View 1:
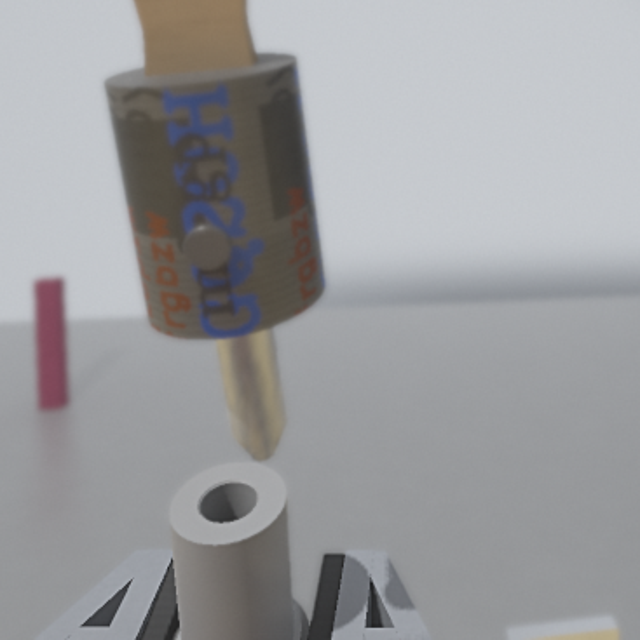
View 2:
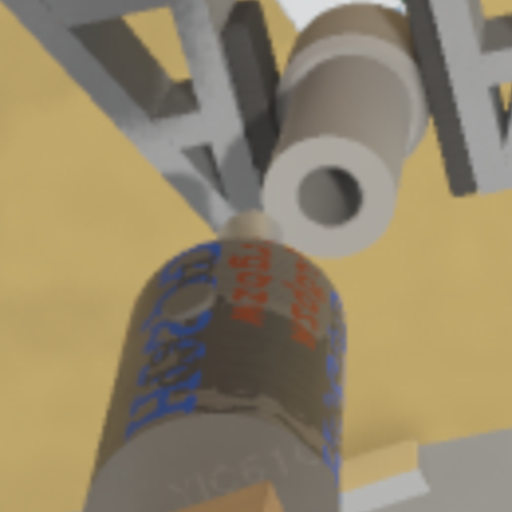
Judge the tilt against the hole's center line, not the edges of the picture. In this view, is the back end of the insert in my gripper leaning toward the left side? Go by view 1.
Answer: Yes
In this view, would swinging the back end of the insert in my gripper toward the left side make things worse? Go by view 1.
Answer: Yes
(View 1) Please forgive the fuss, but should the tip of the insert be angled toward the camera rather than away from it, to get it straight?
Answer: No
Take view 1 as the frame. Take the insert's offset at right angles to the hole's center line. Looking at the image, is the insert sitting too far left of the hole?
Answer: No
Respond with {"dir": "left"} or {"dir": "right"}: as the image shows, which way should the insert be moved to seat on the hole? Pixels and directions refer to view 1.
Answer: {"dir": "left"}
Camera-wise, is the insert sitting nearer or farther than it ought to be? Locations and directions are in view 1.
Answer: nearer
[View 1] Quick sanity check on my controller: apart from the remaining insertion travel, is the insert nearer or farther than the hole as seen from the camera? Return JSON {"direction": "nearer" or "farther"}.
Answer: {"direction": "nearer"}
